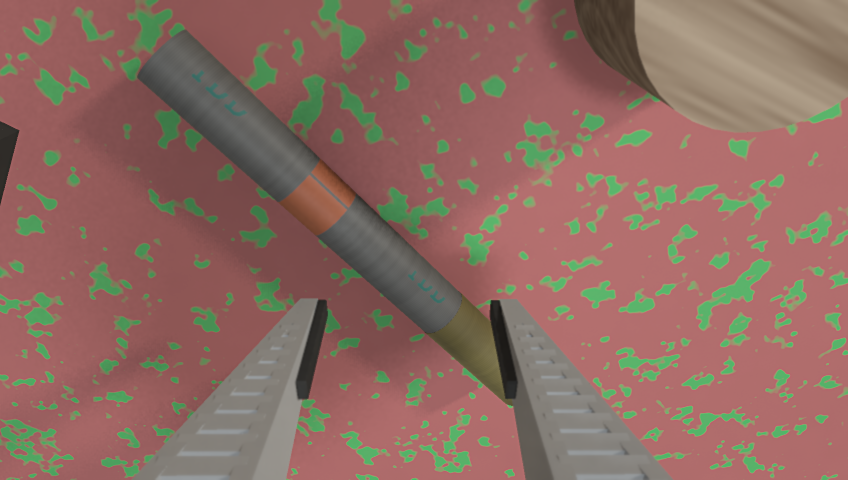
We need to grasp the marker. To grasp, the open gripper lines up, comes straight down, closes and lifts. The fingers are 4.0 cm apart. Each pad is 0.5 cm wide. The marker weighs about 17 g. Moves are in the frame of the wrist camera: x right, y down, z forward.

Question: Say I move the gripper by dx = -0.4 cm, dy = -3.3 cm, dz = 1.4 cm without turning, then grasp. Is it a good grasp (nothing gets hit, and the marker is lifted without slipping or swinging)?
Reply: No.

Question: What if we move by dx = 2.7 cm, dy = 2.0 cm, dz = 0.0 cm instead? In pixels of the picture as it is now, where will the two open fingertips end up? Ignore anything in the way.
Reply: (437, 388) and (599, 388)

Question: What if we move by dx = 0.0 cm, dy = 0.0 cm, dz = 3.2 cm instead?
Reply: (346, 293) and (477, 294)
